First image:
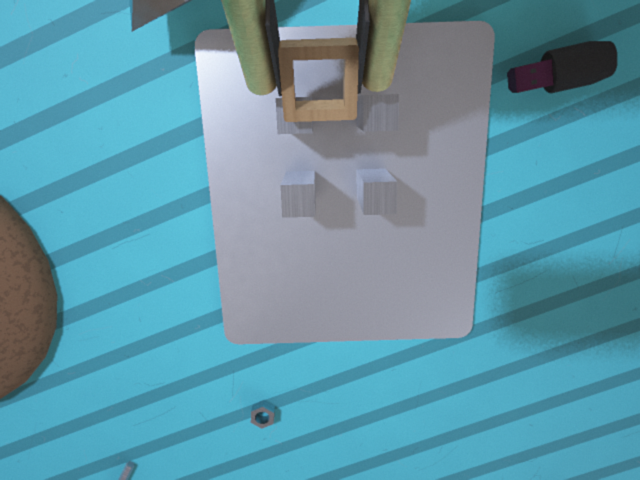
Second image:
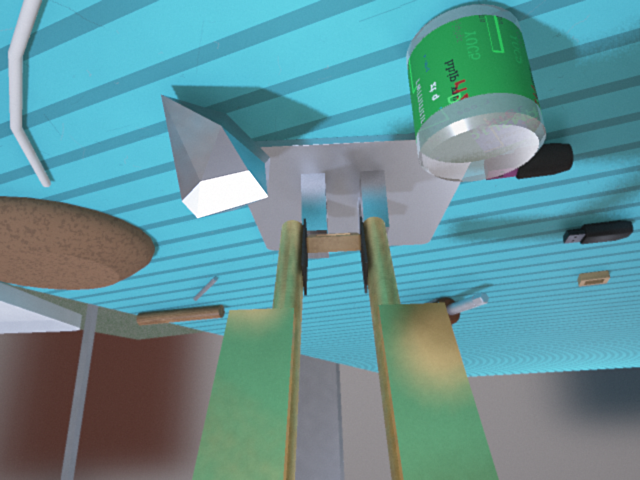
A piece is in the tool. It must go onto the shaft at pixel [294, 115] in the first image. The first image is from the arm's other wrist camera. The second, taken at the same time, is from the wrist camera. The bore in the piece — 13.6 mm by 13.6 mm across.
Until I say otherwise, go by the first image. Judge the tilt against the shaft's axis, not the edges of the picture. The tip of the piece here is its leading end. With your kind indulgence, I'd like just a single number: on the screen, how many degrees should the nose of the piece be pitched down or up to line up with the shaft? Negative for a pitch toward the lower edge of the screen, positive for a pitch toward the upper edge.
-24°

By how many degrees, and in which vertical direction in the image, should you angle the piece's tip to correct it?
24° down

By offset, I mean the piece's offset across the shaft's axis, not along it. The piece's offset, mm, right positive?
7 mm

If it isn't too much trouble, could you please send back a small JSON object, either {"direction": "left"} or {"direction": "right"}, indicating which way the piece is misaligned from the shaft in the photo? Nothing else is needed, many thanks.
{"direction": "right"}

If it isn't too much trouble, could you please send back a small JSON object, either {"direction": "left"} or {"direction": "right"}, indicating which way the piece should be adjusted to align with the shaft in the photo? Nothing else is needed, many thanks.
{"direction": "left"}

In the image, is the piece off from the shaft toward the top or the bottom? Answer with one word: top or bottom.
top
